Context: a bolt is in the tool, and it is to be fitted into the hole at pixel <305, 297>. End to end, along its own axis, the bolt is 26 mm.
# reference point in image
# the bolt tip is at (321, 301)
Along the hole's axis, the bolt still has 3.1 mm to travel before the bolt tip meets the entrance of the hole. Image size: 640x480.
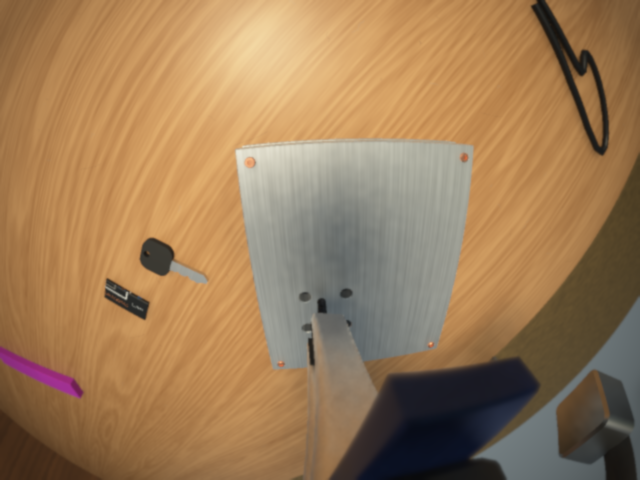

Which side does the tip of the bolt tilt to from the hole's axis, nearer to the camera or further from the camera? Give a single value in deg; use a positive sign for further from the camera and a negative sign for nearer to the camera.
-1
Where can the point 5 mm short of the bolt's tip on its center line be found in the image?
(322, 308)
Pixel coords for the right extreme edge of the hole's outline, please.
(311, 296)
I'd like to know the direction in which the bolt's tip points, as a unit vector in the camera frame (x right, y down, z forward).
[-0.04, -0.42, 0.91]
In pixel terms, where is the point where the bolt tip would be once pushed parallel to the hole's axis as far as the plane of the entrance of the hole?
(320, 297)
